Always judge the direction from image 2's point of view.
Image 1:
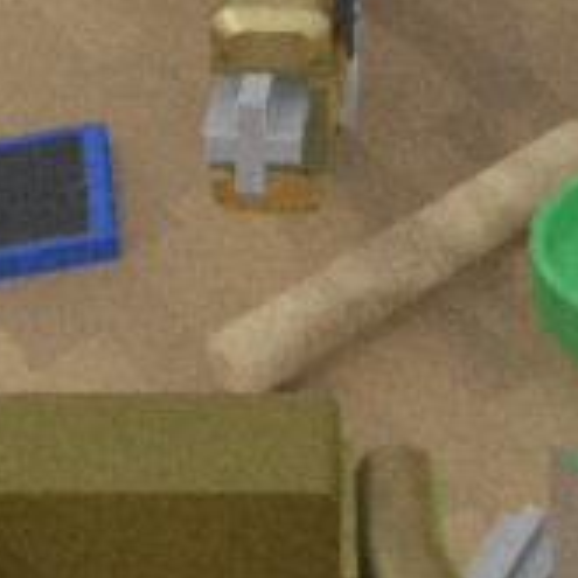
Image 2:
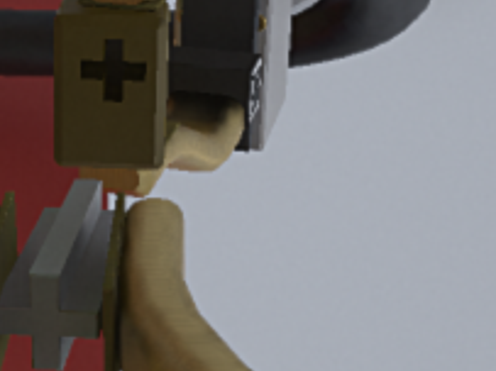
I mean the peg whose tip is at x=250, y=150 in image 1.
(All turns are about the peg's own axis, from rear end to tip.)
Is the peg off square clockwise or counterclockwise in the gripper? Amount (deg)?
0°
